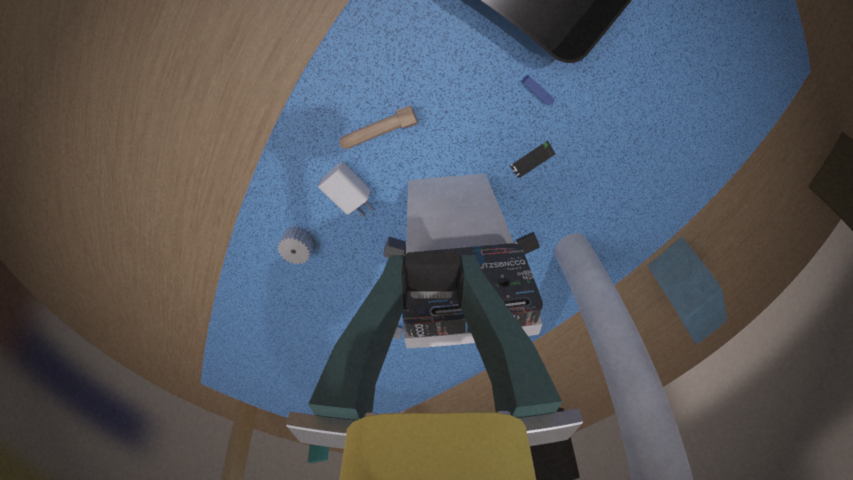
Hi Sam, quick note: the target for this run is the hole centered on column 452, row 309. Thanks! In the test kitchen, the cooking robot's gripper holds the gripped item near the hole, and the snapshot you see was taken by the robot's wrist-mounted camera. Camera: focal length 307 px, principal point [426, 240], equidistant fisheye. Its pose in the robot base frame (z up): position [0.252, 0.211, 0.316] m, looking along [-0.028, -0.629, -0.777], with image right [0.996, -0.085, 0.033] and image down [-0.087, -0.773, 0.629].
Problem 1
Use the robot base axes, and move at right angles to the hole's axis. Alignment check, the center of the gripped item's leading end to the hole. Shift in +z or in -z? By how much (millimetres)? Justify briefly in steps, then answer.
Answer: Move right ≈ 10.6 mm, along [1.00, 0.00, 0.01]
Move away from the camera ≈ -6.4 mm, along [0.01, 0.00, -1.00]
z: 10.6 × 0.01 + -6.4 × -1.0 = 6.5 mm
Answer: +z, 6.5 mm
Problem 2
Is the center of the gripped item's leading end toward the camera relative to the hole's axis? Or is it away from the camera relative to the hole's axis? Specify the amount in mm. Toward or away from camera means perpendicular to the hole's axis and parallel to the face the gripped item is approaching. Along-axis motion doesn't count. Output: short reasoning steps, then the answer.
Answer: Leading end at [431, 294], hole at [452, 309]
Gap along the axis ≈ 6.8 mm
Pushed straight in, it lands at [432, 302]
Its miss has a component of 8.8 px away from the camera
Scale that way ≈ 1.39 px/mm
Offset = 8.8 / 1.39 = 6.3 mm
Answer: Away, 6.3 mm
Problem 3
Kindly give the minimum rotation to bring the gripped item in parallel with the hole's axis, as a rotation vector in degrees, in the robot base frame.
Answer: [-10, 0, 5]
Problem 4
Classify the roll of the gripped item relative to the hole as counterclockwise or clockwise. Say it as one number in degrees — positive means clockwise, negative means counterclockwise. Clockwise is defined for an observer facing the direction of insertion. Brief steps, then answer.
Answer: Across its leading end, its midline runs from [411, 294] to [452, 294]
Matched to the hole, that would run from [411, 295] to [452, 293]
So it's rolled about 2° clockwise
Answer: 2
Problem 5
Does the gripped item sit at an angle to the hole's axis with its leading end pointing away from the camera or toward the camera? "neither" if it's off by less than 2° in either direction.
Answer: Away
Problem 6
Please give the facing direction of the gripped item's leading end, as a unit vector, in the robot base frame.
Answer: [-0.08, -0.98, -0.18]
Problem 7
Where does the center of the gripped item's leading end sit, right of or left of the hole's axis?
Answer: Left
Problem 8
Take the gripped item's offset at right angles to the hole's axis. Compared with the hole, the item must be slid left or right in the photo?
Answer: Right
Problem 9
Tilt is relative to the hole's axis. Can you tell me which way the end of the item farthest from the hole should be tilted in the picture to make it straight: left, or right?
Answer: Left
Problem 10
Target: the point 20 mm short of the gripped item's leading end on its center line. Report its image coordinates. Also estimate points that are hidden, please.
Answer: [432, 274]
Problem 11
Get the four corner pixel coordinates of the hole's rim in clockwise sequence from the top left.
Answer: [431, 308], [472, 304], [473, 311], [431, 315]
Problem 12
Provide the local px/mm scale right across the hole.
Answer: 1.8
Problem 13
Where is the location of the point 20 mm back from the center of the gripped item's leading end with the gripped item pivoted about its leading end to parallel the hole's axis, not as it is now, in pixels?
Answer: [428, 269]
